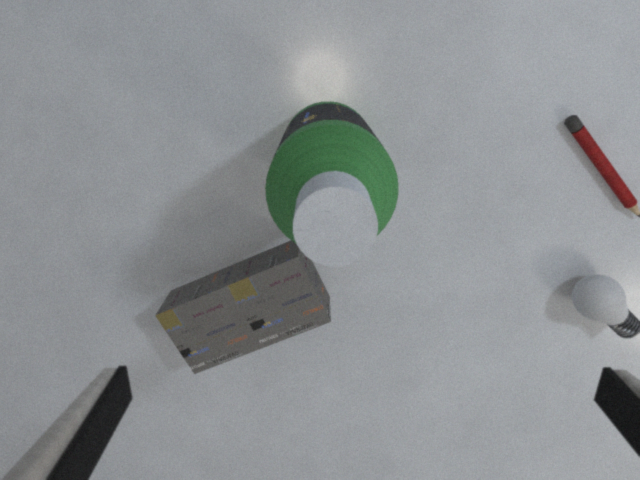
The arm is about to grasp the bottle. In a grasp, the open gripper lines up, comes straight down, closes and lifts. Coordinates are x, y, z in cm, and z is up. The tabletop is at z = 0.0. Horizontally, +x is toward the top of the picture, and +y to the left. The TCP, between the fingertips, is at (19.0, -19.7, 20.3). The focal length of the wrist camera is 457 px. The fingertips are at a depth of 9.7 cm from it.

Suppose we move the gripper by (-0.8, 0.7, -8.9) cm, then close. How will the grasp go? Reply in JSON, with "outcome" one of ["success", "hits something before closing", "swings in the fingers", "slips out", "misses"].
{"outcome": "slips out"}

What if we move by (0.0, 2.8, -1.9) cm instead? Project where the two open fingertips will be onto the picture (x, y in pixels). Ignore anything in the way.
(47, 331) and (442, 332)
